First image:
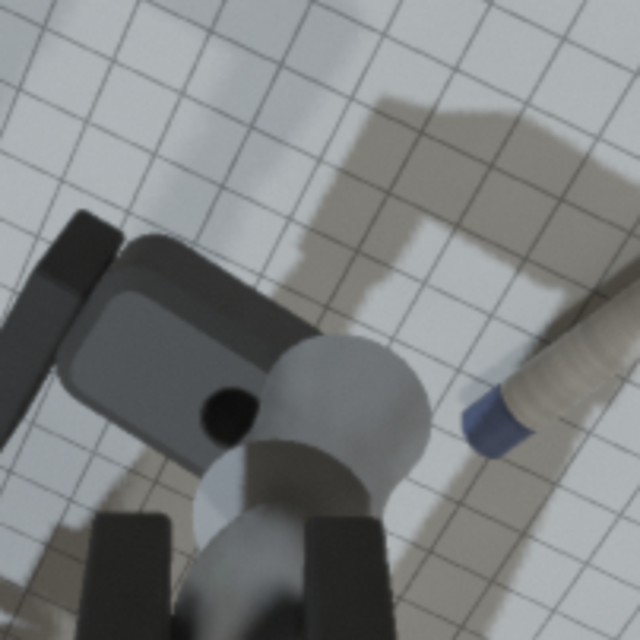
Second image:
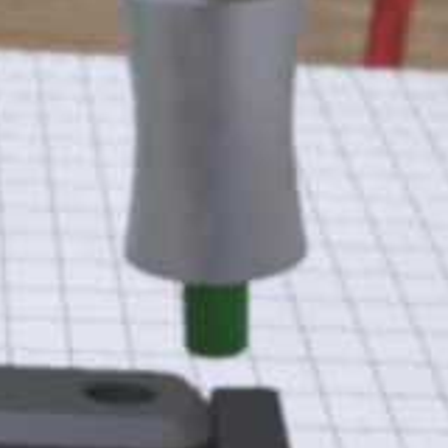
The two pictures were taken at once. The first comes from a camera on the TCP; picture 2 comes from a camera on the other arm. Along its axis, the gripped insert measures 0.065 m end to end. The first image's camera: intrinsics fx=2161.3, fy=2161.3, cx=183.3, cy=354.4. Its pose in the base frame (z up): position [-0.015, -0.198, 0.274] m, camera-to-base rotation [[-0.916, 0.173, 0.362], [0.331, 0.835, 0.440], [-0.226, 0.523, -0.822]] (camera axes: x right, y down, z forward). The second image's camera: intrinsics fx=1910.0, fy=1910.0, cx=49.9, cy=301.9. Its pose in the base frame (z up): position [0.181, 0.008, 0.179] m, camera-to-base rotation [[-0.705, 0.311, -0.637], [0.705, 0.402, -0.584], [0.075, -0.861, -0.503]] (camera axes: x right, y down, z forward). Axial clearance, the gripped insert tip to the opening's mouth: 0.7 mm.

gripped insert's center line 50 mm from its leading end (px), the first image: [249, 597]
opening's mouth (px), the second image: [121, 391]
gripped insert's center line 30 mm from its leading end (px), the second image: [213, 50]
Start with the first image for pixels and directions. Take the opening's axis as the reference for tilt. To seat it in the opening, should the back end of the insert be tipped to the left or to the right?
right
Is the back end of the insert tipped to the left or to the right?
left
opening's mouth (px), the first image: [233, 418]
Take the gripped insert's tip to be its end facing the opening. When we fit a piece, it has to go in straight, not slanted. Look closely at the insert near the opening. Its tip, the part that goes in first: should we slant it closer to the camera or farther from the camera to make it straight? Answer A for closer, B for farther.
B
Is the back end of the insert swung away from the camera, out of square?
Yes
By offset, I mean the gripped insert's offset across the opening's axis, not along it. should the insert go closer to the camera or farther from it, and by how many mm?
farther from the camera, 9.7 mm
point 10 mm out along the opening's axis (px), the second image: [125, 287]
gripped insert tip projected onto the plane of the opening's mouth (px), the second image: [215, 353]
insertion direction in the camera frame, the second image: [-0.03, 0.96, 0.28]
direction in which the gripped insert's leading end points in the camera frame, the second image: [0.04, 0.92, 0.39]
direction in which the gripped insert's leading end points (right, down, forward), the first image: [0.27, -0.37, 0.89]
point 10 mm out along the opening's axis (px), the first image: [220, 451]
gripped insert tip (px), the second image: [216, 346]
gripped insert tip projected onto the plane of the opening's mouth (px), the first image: [366, 374]
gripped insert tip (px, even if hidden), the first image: [365, 376]
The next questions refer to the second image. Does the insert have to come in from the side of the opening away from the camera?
Yes
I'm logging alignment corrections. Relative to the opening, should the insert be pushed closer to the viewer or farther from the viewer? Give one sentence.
It should be pushed closer to the viewer.
